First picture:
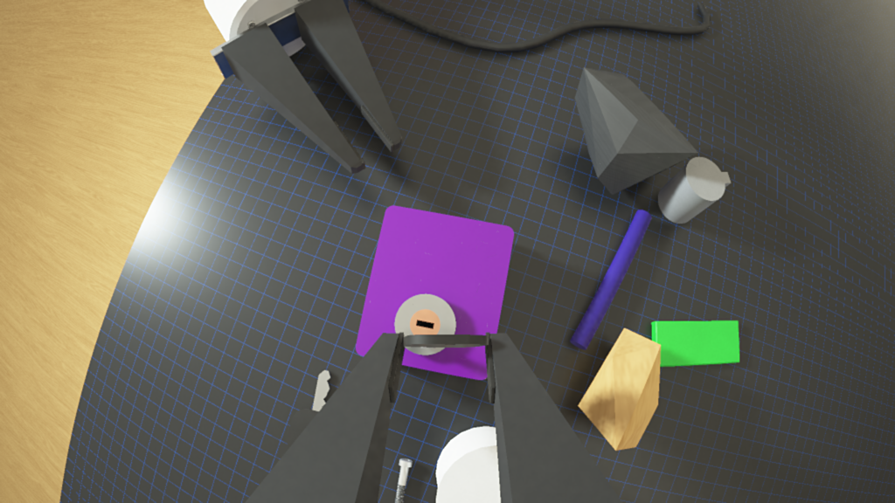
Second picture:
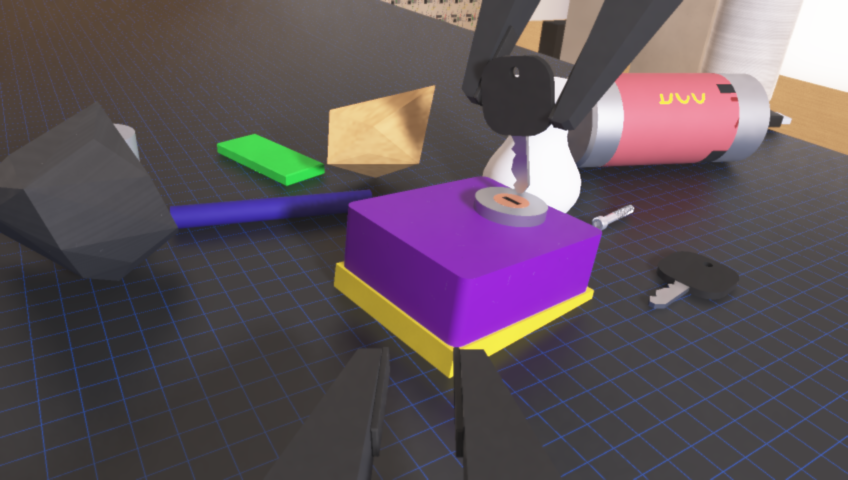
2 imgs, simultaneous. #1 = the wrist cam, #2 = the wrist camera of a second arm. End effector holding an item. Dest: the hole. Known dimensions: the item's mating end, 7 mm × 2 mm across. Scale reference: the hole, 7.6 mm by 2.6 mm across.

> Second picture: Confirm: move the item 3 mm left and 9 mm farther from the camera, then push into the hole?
Not yet. That move goes the wrong way. Swing the item's tail end 13 deg right and 3 deg closer to the camera, pivoting on its tip. Roll it 11 deg clockwise, as seen from its tail end. Move the item 3 mm left and 9 mm closer to the camera. Then slide it straight in.
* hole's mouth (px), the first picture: [425, 324]
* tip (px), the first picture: [428, 345]
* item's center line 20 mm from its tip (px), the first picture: [436, 343]
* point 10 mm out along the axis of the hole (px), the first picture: [423, 323]
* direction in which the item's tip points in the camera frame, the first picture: [-0.20, 0.24, 0.95]
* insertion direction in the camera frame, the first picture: [0.02, 0.19, 0.98]
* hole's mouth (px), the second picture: [511, 200]
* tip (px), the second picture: [521, 192]
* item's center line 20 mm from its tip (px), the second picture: [518, 139]
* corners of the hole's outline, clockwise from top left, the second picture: [501, 197], [506, 196], [521, 203], [517, 205]
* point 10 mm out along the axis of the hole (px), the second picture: [516, 174]
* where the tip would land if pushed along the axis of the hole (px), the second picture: [520, 193]
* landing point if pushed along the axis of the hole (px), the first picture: [428, 345]
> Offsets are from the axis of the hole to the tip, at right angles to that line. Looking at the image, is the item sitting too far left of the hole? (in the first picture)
No
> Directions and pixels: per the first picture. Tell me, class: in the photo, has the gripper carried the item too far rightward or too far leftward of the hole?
It has carried it too far rightward.
